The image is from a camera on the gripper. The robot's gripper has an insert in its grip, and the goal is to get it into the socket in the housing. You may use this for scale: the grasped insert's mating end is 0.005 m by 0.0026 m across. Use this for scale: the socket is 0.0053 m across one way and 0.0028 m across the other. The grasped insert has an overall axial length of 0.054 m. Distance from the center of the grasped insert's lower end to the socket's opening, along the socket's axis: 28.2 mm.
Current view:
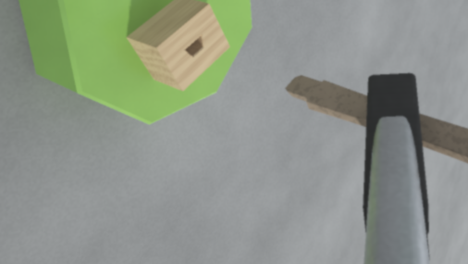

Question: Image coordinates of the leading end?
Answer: (290, 85)

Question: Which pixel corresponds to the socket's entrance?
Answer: (196, 47)

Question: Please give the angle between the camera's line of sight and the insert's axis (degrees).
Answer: 54°

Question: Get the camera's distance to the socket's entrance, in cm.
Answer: 12.7 cm

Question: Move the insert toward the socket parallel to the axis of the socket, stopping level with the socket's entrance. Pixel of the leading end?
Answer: (199, 54)

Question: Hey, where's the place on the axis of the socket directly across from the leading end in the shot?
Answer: (288, 77)

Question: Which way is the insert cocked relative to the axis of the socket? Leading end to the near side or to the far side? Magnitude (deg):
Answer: 0°

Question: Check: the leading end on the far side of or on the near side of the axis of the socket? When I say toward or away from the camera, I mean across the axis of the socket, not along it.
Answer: Far side

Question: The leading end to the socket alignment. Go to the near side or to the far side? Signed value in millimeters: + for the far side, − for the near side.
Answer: -2

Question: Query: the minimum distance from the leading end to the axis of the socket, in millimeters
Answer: 2 mm
